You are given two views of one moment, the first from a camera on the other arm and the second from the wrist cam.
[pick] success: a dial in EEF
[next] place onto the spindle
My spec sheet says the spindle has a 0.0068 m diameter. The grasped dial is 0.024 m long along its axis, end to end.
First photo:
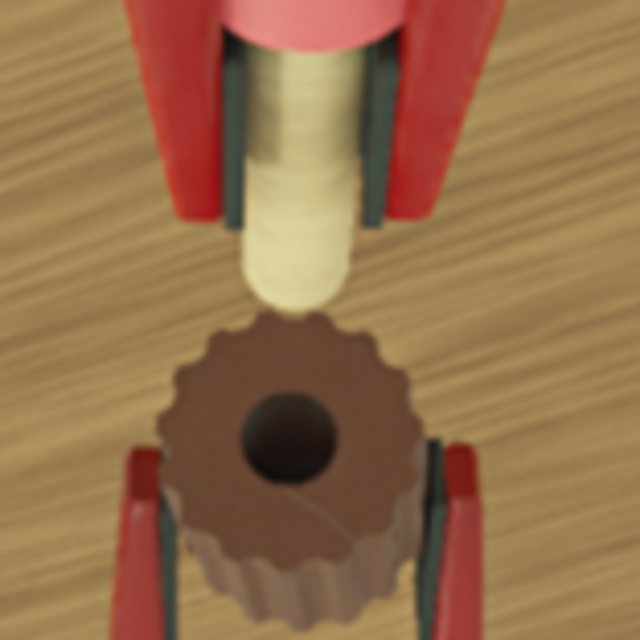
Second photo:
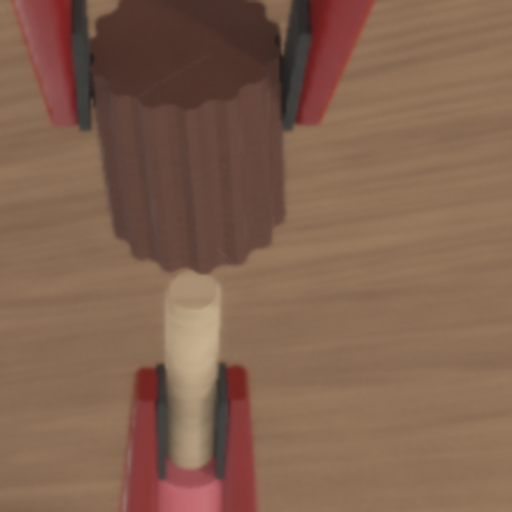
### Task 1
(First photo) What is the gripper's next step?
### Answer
Swing the dial's back end 3.6° left and 6.5° to the near side, pivoting on its leading end. Shift the dial 0.38 cm to the far side. Then guide it straight on.
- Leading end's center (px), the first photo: [289, 438]
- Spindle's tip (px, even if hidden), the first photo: [295, 264]
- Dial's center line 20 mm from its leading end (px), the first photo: [302, 501]
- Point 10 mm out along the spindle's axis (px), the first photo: [293, 324]
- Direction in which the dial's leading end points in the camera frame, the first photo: [-0.07, -0.31, -0.95]
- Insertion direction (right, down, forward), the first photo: [0.00, -0.41, -0.91]
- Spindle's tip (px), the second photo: [193, 290]
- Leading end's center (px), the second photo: [197, 207]
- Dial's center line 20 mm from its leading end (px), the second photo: [185, 70]
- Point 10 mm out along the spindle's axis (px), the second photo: [194, 242]
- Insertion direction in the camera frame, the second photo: [-0.02, 0.63, 0.77]
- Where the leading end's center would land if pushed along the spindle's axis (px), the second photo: [195, 316]
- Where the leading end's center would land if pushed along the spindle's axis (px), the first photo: [294, 318]
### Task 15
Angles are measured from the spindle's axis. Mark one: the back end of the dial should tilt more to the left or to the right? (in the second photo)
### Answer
right
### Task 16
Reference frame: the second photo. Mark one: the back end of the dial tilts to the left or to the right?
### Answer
left
